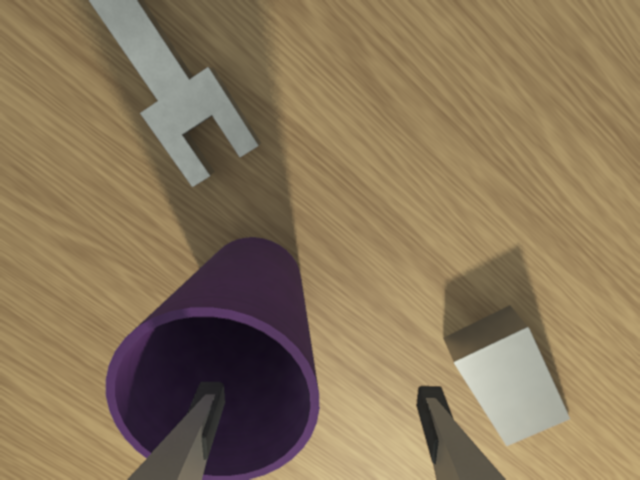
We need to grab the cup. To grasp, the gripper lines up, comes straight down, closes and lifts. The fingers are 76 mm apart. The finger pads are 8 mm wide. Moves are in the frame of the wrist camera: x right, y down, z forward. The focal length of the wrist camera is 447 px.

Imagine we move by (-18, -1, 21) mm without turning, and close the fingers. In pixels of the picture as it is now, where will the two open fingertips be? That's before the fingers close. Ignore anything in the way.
(193, 375) and (365, 378)

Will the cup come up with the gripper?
Yes.
